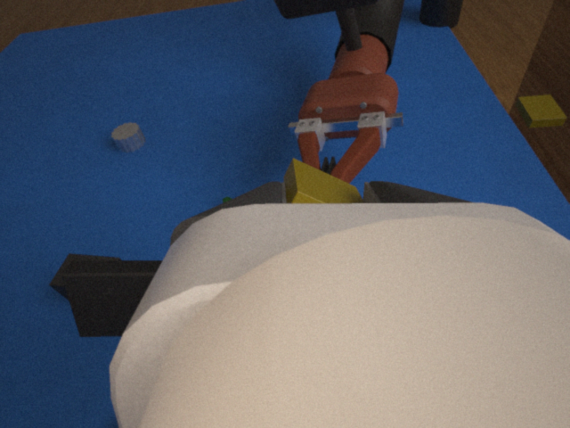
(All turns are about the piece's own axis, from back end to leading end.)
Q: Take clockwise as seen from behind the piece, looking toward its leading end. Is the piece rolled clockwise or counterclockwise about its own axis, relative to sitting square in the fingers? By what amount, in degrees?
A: 25° clockwise

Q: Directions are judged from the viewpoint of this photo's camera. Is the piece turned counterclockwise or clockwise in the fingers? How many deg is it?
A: 25° clockwise
